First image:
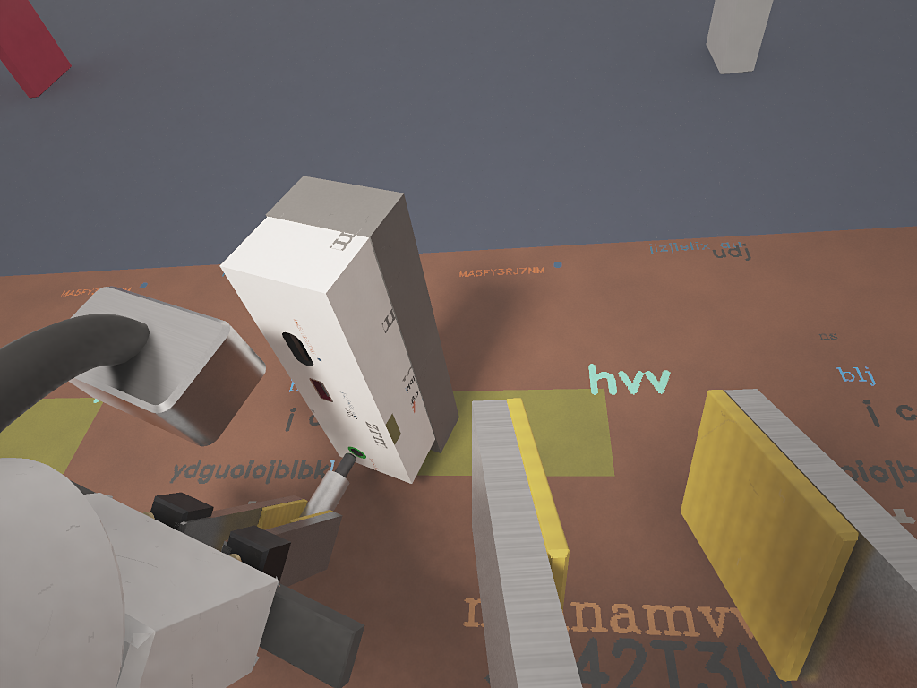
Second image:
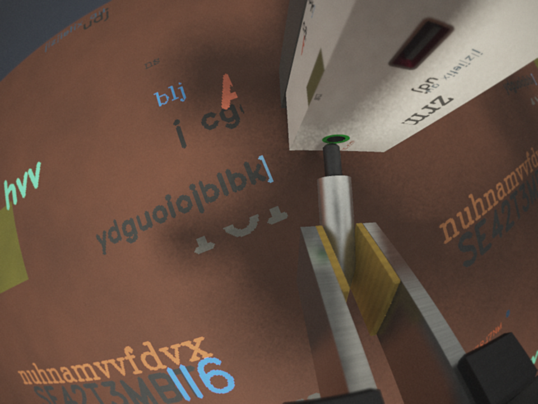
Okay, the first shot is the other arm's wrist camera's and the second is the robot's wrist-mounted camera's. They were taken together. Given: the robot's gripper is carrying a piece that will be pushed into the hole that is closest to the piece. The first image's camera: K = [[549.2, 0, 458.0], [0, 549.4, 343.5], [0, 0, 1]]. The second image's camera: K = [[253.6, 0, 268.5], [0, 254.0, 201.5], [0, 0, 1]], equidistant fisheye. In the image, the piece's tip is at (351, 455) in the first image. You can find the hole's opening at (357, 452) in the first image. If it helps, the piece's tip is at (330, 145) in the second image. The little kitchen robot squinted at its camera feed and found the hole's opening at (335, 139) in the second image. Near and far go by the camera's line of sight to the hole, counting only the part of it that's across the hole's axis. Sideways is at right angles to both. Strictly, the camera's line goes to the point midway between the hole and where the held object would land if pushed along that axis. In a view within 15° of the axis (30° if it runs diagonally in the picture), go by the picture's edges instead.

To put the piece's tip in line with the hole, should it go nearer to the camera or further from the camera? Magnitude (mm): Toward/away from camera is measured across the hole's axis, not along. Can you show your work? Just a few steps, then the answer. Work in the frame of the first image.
The first image: tip at (351, 455), hole at (357, 452)
The second image: tip at (330, 145), hole at (335, 139)
Let g be the gap along the axis, d the offset away from the first image's camera, and s the offset to the right in the first image
s ≈ -1.4 mm
In the first image it looks 2.2 mm out along the axis: 0.95 g + 0.3 d = 2.2
In the second image it looks -1.8 mm across the axis (right is positive): -0.74 d + 0.67 s = -1.8
Solving: g = 1.9 mm, d = 1.2 mm
Answer: 1.2 mm nearer
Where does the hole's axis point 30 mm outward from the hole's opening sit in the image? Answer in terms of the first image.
(319, 515)
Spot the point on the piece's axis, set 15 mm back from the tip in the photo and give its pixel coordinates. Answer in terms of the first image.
(333, 485)
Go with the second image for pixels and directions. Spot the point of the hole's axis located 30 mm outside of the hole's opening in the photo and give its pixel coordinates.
(342, 234)
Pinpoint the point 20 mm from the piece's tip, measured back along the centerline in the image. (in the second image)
(336, 207)
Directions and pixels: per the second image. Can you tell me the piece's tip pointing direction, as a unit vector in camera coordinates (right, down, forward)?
[-0.04, -0.99, 0.09]
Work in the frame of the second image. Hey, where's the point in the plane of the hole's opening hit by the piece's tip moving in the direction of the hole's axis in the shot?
(330, 139)
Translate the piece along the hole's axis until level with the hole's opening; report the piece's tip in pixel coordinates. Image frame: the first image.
(353, 451)
